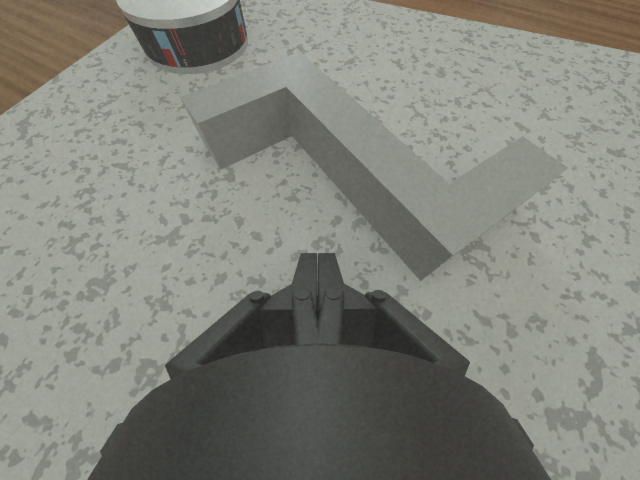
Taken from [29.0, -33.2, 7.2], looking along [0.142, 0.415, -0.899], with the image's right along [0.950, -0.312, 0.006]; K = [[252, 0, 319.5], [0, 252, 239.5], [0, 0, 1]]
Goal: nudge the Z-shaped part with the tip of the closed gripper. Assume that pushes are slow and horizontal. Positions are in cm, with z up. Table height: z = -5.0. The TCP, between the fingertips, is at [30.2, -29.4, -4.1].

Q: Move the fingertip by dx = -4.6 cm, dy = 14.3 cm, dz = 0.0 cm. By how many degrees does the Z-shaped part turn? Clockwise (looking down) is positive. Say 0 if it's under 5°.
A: 26

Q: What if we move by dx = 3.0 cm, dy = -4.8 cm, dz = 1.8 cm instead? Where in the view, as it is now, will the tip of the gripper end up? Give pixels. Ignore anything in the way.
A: [444, 352]

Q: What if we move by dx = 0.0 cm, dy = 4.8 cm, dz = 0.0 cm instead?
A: [290, 190]
